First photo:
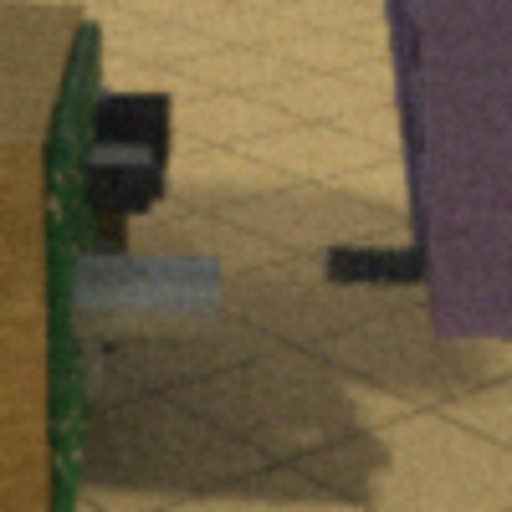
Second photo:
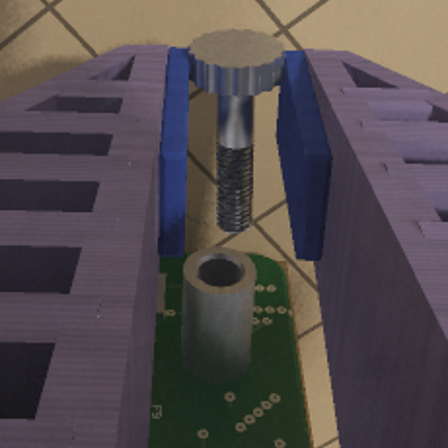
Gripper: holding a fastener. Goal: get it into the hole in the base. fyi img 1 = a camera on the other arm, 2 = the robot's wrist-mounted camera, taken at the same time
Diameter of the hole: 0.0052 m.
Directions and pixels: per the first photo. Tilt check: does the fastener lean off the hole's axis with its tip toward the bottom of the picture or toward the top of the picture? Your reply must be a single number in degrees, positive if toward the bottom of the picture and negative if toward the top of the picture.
+1
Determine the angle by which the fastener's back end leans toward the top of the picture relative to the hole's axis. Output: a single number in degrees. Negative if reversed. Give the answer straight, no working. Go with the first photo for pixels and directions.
+1
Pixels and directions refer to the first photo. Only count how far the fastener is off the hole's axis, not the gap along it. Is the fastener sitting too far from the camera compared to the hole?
No
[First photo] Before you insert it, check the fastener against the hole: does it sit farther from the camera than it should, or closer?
Closer
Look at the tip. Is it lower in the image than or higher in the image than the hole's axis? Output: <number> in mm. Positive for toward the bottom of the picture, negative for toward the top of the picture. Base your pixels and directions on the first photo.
-4
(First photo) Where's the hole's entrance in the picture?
(218, 302)
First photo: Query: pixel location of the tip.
(324, 265)
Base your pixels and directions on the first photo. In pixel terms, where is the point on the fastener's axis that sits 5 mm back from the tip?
(377, 266)
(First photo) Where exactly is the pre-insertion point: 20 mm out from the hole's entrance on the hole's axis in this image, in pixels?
(424, 307)
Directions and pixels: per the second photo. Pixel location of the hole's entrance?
(219, 269)
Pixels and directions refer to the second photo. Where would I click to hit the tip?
(234, 223)
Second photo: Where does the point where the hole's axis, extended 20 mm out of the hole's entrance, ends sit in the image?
(226, 122)
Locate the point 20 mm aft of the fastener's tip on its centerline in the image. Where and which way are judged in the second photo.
(236, 57)
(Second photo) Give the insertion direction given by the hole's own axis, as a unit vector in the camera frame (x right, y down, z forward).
[-0.03, 0.92, 0.40]
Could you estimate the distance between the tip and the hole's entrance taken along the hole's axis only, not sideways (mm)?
10 mm
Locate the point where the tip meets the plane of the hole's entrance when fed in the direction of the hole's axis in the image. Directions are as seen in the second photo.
(230, 295)
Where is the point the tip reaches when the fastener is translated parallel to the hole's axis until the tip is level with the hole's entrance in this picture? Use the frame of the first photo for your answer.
(219, 262)
